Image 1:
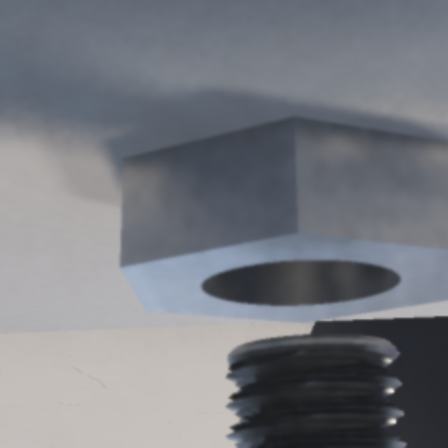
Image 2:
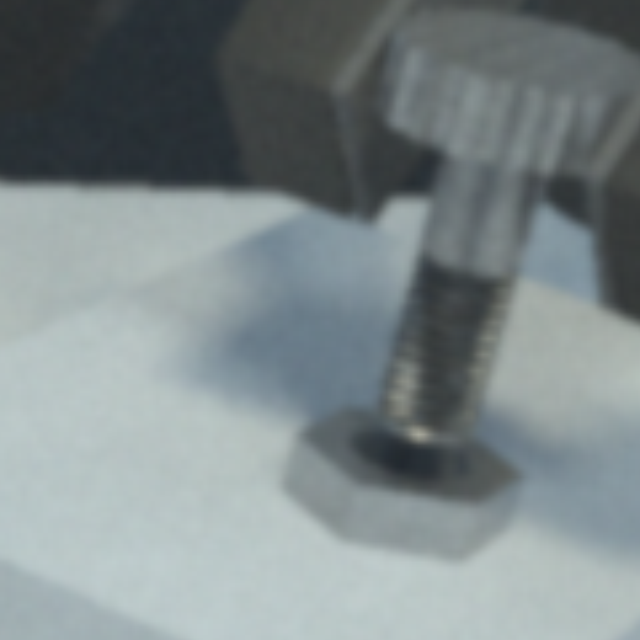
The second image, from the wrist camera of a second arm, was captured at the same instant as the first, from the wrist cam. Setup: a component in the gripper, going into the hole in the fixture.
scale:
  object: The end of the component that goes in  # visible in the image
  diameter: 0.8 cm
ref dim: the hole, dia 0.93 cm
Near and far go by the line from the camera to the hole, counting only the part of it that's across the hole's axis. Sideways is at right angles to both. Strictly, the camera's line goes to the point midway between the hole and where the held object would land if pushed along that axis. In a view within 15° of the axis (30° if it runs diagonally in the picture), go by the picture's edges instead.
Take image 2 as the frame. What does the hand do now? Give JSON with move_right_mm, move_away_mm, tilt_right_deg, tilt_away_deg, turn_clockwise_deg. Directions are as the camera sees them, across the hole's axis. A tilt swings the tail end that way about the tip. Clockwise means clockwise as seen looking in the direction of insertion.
{"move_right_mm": -0.3, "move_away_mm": 0.2, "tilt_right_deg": 0, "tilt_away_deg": 0, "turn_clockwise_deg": 0}

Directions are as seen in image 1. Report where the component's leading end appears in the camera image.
(311, 349)

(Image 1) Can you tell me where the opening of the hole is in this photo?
(301, 284)

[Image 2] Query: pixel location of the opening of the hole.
(409, 454)

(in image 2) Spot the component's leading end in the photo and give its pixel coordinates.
(423, 422)

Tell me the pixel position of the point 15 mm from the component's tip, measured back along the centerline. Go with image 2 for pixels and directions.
(473, 241)

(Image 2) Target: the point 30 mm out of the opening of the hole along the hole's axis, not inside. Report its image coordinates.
(512, 86)

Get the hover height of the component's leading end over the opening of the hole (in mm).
3

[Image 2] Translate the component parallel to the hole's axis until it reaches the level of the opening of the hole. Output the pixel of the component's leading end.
(413, 456)

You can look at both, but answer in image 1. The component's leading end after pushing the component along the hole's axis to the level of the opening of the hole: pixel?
(309, 284)
